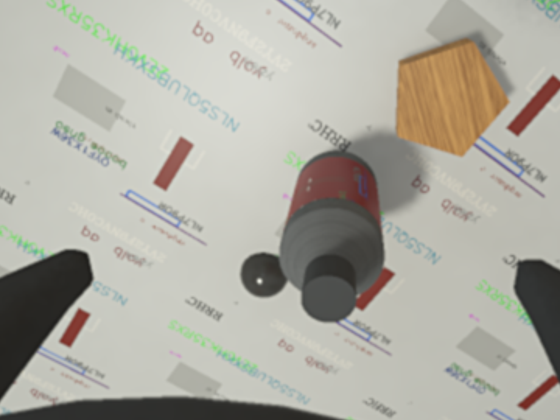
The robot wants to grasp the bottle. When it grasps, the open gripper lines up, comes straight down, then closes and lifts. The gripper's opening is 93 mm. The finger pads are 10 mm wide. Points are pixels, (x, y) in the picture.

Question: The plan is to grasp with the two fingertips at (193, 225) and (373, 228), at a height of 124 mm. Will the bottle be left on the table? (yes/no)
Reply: yes
